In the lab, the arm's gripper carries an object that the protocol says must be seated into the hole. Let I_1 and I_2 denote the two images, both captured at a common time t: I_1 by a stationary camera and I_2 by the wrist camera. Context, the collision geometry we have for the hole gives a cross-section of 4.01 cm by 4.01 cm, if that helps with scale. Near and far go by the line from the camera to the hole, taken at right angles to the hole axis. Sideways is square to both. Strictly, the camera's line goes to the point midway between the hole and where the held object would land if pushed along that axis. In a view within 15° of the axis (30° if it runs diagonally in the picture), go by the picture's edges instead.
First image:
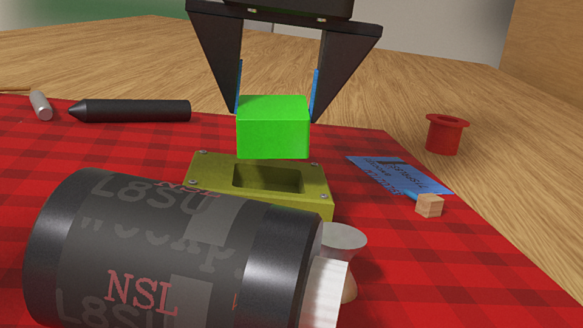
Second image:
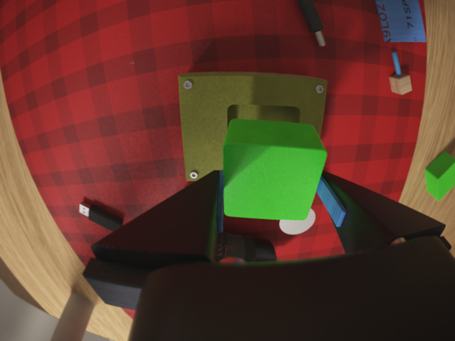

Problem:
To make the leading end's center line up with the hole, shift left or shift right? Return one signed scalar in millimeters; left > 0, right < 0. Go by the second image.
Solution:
-1
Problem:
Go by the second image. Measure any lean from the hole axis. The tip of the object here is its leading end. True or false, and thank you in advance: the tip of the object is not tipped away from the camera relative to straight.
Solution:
True
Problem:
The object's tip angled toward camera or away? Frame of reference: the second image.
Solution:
toward
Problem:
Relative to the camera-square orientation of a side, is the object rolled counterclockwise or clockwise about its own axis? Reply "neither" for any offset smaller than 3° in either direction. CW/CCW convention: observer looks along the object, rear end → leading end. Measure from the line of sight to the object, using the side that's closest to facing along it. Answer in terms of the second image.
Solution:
clockwise
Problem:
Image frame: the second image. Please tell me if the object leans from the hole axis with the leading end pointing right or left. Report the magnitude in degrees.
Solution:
9.9° right
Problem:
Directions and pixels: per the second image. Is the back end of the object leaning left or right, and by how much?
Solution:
Left, 9.9°
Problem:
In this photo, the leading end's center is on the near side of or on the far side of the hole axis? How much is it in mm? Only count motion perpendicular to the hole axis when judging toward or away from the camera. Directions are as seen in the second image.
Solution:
1 mm to the far side
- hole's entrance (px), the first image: (268, 177)
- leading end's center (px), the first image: (272, 144)
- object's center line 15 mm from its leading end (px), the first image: (272, 119)
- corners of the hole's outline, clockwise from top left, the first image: (234, 162), (300, 169), (305, 194), (231, 186)
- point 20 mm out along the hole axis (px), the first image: (272, 144)
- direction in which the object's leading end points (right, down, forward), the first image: [-0.02, 0.89, 0.45]
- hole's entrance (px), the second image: (263, 140)
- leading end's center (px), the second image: (269, 157)
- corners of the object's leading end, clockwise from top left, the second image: (229, 118), (314, 124), (300, 189), (229, 184)
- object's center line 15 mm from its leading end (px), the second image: (270, 176)
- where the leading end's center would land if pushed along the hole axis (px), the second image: (262, 142)
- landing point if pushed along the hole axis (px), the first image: (268, 178)
